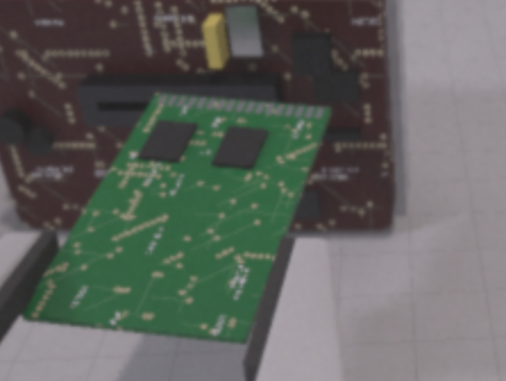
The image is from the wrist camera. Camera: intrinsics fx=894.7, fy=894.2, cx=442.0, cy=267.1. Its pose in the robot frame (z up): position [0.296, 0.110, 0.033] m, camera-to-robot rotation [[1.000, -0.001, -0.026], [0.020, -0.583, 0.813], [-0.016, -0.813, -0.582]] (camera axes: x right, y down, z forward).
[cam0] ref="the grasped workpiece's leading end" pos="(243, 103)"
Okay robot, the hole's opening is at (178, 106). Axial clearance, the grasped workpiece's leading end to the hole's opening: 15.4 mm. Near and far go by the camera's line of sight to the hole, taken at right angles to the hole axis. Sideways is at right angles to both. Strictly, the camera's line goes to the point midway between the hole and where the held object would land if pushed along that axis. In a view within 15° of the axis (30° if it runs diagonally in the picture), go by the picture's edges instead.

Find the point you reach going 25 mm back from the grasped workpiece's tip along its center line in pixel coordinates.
(204, 182)

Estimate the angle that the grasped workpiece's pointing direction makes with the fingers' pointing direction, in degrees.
15

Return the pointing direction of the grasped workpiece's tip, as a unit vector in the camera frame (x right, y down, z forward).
[0.13, -0.70, 0.70]

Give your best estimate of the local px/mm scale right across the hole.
4.8

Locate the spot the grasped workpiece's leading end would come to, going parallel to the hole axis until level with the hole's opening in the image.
(258, 72)

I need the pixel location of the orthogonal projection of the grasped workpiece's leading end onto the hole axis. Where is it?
(158, 139)

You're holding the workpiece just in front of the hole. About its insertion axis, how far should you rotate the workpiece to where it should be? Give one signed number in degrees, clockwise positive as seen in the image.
-2°

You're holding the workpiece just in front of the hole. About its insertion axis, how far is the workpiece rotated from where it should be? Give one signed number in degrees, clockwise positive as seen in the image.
+2°

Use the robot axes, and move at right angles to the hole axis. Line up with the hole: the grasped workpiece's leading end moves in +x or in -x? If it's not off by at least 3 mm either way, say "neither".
-x

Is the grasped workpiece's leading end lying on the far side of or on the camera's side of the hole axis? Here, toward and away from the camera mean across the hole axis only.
Camera's side

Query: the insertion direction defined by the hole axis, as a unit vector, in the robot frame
[0.01, 1.00, 0.00]

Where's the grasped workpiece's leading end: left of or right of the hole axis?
Right

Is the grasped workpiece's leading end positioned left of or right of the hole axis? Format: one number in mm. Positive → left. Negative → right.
-11.0

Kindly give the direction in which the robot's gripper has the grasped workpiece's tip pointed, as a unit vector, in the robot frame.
[0.11, 0.98, 0.16]

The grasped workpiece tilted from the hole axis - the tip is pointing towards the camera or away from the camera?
Towards

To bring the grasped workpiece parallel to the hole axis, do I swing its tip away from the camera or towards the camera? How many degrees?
11 deg away
